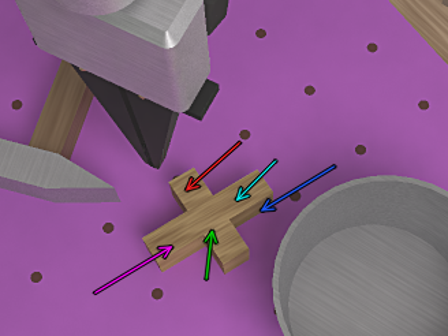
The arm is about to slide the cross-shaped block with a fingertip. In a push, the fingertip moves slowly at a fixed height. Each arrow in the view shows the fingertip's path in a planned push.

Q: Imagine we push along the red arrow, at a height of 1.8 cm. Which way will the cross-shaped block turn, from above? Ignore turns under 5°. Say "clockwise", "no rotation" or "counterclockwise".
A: counterclockwise
